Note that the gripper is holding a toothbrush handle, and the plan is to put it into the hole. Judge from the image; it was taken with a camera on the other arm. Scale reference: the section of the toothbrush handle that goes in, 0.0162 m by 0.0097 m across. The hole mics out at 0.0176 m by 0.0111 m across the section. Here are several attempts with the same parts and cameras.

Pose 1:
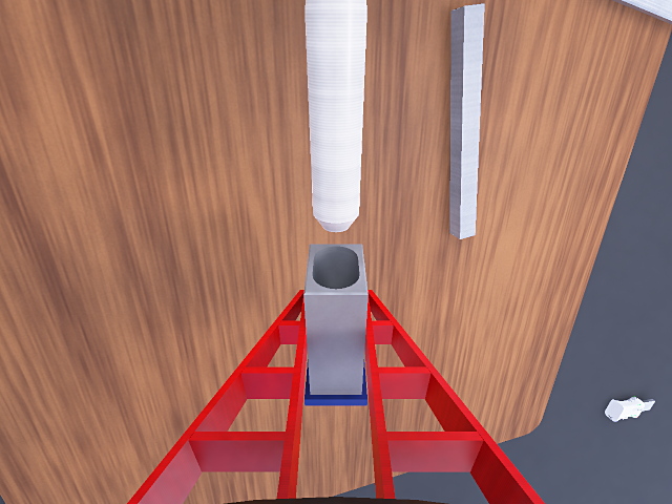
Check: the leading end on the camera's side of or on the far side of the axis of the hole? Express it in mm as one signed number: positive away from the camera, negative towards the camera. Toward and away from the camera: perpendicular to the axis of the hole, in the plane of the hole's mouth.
0.0
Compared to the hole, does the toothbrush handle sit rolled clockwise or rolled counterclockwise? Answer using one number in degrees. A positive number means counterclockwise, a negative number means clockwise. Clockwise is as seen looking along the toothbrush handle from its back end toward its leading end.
0
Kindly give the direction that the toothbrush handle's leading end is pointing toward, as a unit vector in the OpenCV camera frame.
[0.00, 0.83, 0.55]

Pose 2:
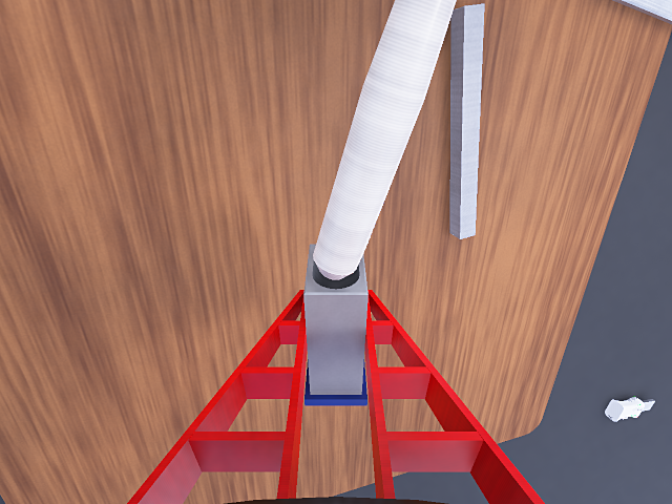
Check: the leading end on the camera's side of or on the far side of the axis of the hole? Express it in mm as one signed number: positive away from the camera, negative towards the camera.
-4.7
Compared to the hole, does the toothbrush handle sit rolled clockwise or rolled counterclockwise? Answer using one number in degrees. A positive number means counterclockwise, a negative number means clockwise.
-18
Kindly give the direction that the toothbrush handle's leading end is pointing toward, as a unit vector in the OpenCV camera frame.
[-0.27, 0.79, 0.56]

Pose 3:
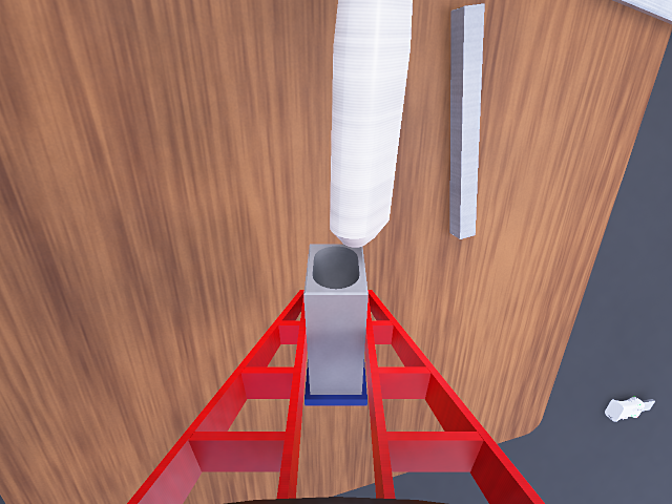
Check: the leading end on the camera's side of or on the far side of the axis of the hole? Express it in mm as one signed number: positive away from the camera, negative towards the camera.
0.7
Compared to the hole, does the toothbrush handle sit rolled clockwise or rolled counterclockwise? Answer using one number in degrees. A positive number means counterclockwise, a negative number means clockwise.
-38
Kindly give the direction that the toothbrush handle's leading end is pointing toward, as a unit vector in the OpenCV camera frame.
[-0.03, 0.83, 0.55]

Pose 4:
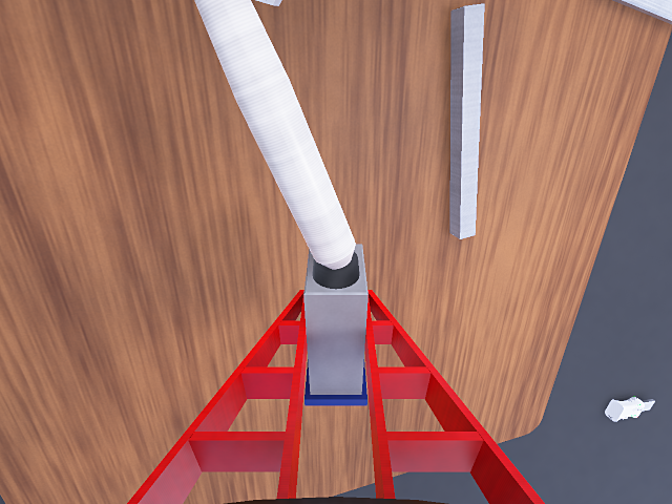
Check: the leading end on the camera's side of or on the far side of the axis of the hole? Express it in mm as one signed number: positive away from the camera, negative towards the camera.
-1.8
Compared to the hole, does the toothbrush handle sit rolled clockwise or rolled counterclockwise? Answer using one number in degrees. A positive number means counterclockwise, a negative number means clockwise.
12
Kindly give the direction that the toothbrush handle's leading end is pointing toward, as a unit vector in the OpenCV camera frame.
[0.35, 0.78, 0.51]

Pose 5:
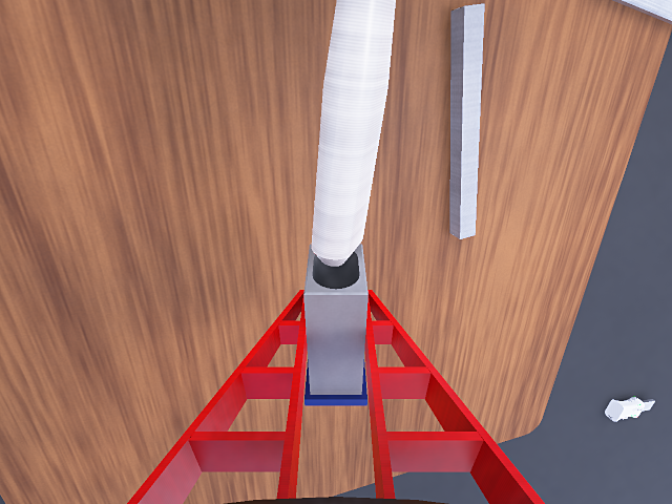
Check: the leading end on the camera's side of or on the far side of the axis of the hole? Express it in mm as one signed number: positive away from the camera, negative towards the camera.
2.0
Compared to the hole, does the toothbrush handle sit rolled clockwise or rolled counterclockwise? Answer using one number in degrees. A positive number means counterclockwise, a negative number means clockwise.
-24
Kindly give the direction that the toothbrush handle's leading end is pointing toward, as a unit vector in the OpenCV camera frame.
[-0.10, 0.83, 0.54]

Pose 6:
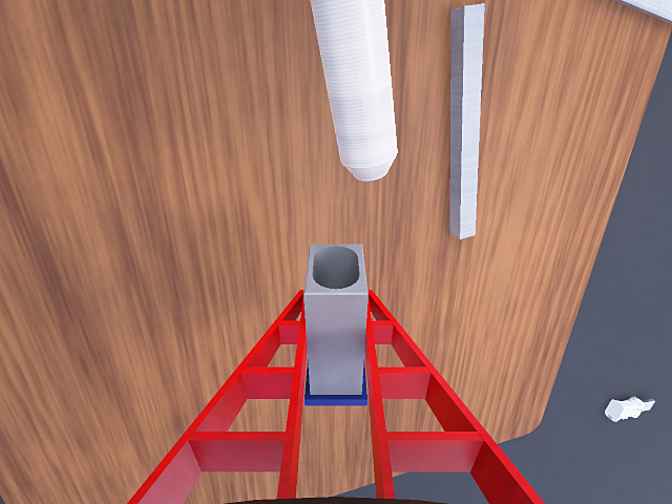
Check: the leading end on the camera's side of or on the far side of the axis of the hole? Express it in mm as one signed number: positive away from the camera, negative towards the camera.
-6.8
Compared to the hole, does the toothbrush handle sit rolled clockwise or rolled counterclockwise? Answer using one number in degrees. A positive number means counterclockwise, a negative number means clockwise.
0
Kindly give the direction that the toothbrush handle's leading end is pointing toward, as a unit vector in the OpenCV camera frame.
[0.19, 0.78, 0.60]

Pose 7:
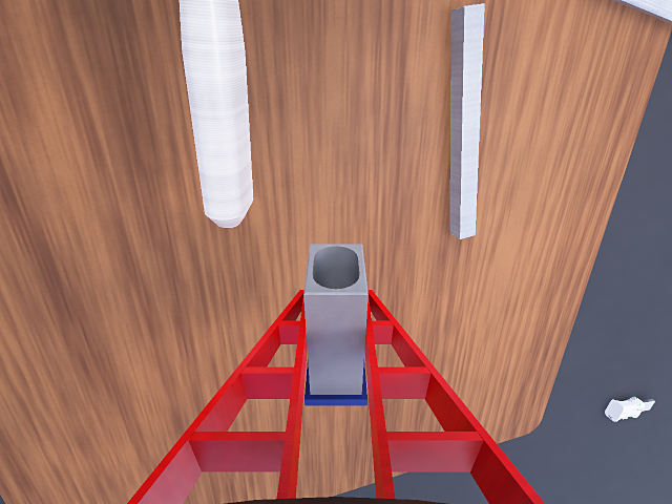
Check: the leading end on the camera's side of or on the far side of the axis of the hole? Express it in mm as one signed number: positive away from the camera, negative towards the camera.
16.4
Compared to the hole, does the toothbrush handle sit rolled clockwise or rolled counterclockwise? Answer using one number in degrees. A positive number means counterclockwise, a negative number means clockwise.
-6
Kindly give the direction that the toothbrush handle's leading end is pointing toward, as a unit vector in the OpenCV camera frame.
[-0.08, 0.83, 0.55]

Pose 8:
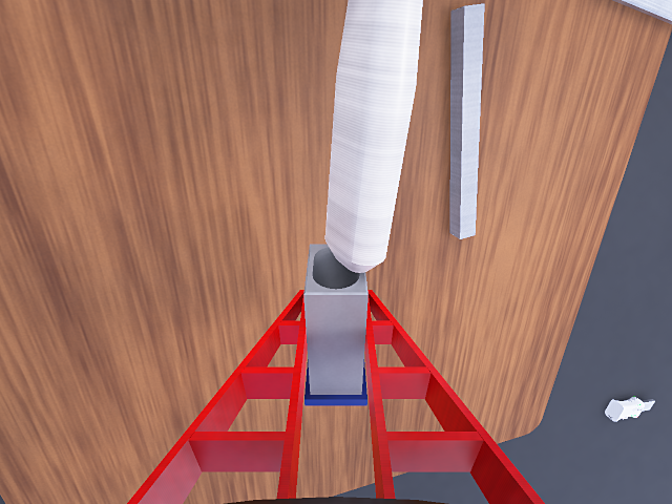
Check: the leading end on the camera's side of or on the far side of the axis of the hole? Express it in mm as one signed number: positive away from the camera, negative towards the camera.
-2.2
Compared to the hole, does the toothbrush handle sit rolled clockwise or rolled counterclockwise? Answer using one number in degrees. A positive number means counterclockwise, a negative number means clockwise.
36
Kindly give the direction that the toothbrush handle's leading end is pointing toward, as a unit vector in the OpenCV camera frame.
[-0.08, 0.85, 0.53]
